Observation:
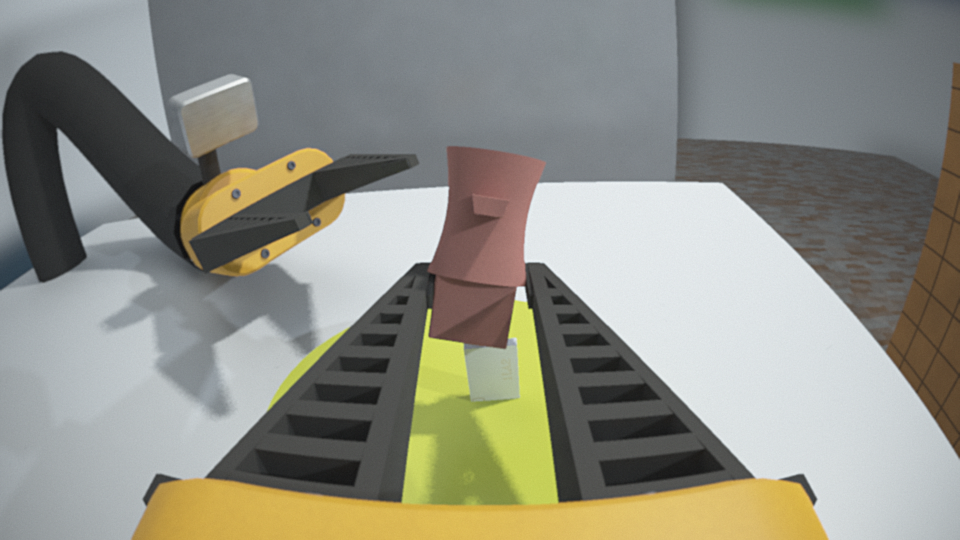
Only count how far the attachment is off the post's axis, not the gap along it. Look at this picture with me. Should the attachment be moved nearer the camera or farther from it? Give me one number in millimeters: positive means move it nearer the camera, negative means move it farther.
-4.4 mm
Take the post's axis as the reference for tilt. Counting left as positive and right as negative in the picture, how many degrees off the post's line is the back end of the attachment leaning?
-15°
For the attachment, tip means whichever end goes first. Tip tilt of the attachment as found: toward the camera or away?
As found, the tip is tilted 20° toward the camera.
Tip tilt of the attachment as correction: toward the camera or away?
As correction, the tip should be tilted 20° away from the camera.
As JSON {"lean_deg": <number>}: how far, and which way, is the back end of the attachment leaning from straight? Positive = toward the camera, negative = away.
{"lean_deg": -20}
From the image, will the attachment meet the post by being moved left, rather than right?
No
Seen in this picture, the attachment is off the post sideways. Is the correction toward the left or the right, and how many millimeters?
Toward the right, 5.9 mm
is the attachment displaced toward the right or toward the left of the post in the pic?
toward the left
